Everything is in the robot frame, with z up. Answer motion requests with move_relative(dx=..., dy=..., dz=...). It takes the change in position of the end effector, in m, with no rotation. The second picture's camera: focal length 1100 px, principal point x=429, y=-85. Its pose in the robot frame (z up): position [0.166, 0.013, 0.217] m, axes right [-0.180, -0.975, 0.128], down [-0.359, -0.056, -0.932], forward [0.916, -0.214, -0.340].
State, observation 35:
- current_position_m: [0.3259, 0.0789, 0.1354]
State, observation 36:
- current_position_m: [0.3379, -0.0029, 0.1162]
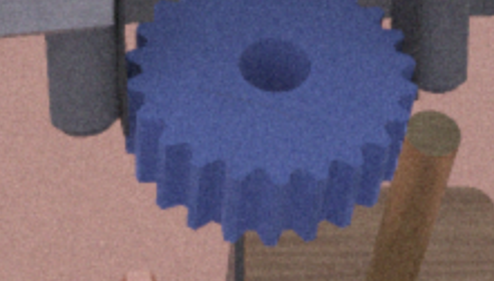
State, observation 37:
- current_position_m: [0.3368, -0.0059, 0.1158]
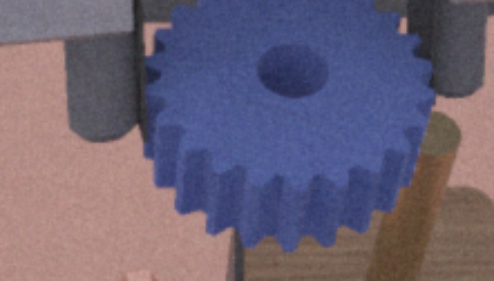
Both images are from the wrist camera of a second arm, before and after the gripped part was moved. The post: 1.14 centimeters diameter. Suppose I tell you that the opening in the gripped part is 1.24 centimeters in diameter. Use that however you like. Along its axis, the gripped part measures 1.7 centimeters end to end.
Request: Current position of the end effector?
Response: [0.3368, -0.0059, 0.1158]
